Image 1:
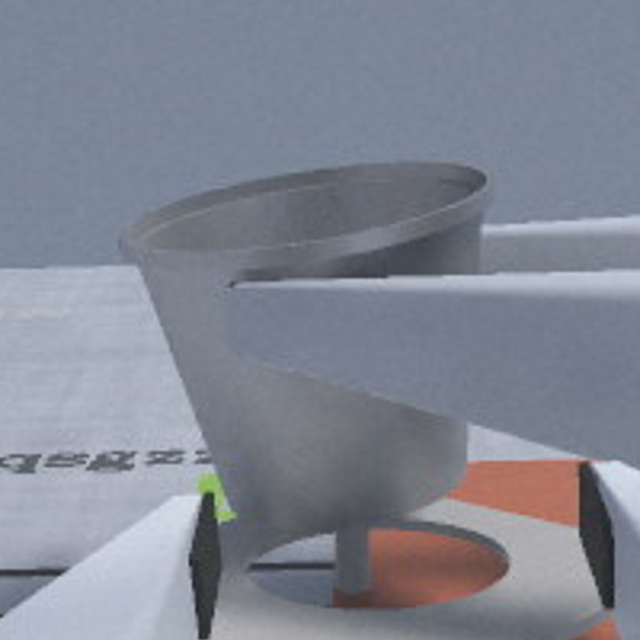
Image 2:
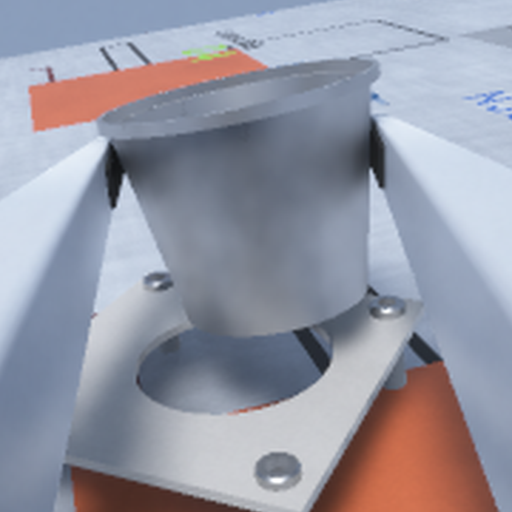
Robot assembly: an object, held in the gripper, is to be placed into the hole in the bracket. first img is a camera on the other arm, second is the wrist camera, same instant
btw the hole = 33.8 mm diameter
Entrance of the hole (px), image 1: (376, 561)
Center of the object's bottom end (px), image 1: (346, 483)
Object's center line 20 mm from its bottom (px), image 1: (324, 334)
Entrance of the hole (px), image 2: (233, 356)
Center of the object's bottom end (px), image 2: (276, 297)
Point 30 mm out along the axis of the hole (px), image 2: (208, 190)
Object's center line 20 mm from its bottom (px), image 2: (254, 185)
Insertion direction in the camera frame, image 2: [0.14, 0.93, 0.34]
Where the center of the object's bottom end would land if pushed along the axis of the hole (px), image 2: (281, 334)
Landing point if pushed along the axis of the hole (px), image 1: (348, 536)

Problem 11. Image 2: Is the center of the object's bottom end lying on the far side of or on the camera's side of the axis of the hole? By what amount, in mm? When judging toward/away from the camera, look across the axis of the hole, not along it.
5 mm to the far side

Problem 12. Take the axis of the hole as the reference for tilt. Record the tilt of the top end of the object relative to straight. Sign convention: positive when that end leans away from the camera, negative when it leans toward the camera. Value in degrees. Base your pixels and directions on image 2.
6°

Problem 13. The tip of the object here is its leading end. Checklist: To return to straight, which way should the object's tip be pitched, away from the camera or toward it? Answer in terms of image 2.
The tip should be pitched 6° away from the camera.

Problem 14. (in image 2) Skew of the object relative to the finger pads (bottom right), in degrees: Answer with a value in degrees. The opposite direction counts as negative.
7

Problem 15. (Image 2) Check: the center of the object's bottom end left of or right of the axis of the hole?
Right

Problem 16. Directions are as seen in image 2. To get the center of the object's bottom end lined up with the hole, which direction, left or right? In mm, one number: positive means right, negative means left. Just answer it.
-9

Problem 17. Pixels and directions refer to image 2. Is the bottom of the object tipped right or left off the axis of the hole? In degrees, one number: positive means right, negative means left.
4

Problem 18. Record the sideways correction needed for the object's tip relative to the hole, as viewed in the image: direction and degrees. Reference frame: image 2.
Left, 4°
